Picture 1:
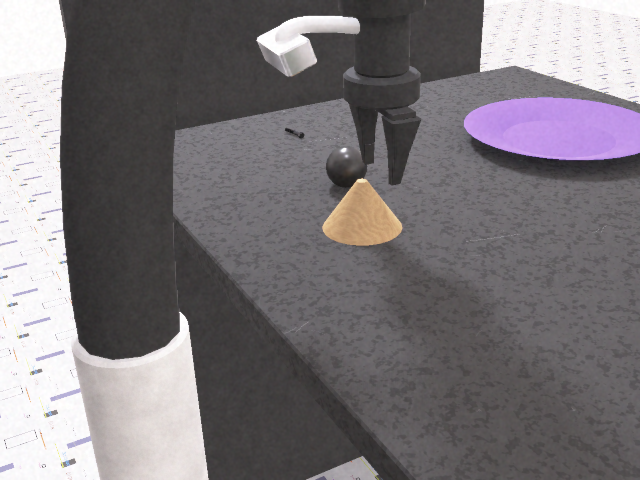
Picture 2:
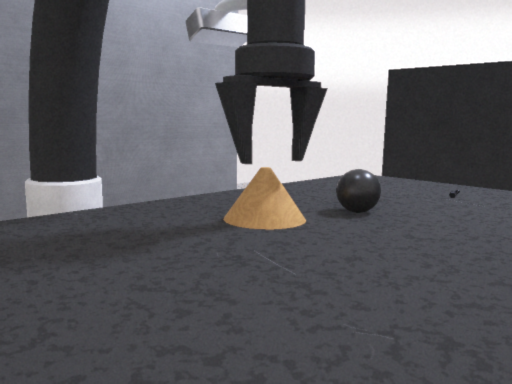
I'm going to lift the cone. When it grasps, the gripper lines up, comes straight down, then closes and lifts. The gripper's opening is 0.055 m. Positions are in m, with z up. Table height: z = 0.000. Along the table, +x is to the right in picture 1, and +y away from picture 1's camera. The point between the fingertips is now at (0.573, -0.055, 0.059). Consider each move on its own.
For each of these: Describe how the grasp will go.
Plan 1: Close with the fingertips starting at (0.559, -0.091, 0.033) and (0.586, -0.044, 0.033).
It slips out as the fingers close.
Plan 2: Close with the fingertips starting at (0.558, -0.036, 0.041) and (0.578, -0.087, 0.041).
It slips out as the fingers close.
